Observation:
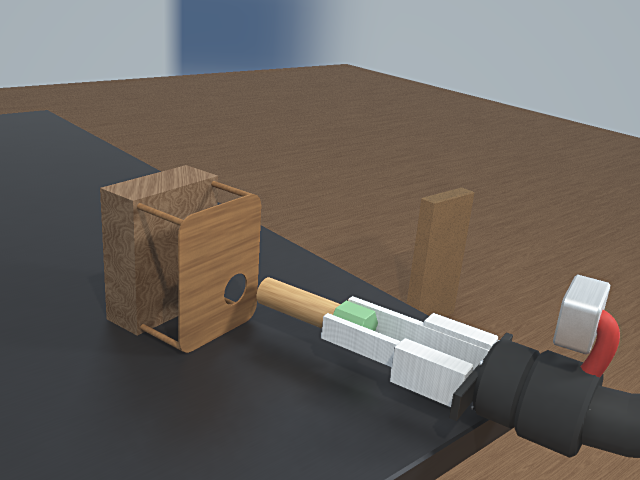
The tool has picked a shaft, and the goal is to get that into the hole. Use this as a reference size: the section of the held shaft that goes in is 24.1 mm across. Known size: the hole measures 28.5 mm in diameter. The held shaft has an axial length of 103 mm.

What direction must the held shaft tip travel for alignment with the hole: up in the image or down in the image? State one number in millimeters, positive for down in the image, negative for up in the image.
+8.9
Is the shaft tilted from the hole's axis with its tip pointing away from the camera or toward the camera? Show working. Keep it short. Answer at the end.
Tip at [265, 290]
50 mm back along its center line: [312, 309]
If it were straight, that would be at [311, 310]
The difference has a component of 1.3 px away from the camera
At about 0.6 px/mm, that's 1.3 / 0.6 = 2.2 mm
Its tail end leans asin(2.2 / 50) = 3° that way, so its tip points toward the camera
=> Toward
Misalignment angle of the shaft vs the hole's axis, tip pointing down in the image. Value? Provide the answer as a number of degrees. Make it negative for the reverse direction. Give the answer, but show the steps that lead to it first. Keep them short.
Tip at [265, 290]
50 mm back along its center line: [312, 309]
If it were straight, that would be at [311, 310]
The difference has a component of 1.7 px up in the image
At about 1.21 px/mm, that's 1.7 / 1.21 = 1.4 mm
Its tail end leans asin(1.4 / 50) = 2° that way, so its tip points down in the image
=> +2
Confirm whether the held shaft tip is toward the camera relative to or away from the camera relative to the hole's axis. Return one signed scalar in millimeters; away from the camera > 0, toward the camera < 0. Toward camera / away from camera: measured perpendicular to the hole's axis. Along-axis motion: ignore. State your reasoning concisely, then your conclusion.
Tip at [265, 290], hole at [235, 289]
Gap along the axis ≈ 12.6 mm
Pushed straight in, it lands at [254, 286]
Its miss has a component of 15.4 px away from the camera
Scale that way ≈ 0.68 px/mm
Offset = 15.4 / 0.68 = 22.6 mm
=> +22.6
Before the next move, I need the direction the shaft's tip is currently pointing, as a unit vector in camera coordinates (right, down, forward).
[-0.83, -0.27, 0.48]
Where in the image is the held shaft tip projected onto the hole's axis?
[246, 294]
